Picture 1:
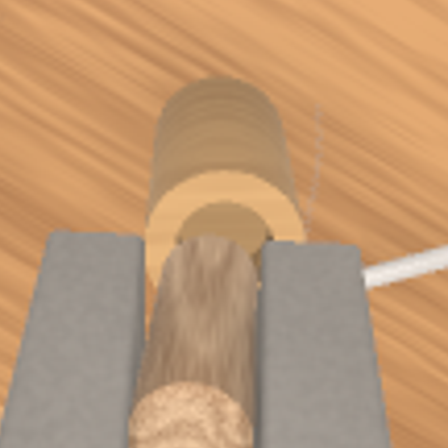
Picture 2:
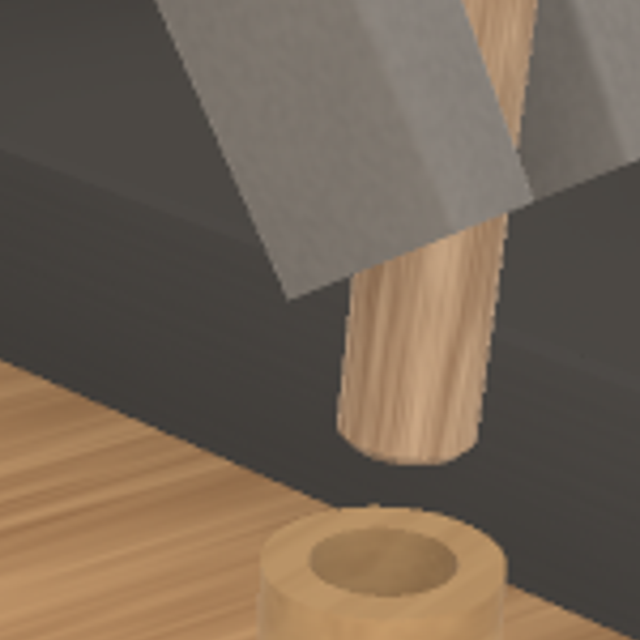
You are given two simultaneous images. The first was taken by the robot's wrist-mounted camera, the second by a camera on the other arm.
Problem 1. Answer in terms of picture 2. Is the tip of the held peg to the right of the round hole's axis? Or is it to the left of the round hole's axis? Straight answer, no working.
right
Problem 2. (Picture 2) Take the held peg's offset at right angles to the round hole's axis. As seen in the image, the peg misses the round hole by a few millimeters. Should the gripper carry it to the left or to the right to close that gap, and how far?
To the left, 1.0 mm
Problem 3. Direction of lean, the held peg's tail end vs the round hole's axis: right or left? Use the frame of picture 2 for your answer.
right
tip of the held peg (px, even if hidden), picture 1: (209,277)
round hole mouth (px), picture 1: (224,248)
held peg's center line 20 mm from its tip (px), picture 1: (197,371)
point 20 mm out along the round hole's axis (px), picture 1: (229,341)
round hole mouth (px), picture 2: (383,561)
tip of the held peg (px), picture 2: (405,440)
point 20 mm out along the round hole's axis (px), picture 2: (398,243)
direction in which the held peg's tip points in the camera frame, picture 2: [-0.08, 0.81, 0.58]
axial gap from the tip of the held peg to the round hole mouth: 7.4 mm
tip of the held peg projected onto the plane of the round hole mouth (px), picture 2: (399,553)
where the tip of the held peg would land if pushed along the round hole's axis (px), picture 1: (208,246)
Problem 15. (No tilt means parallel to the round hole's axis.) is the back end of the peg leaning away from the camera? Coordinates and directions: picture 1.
no
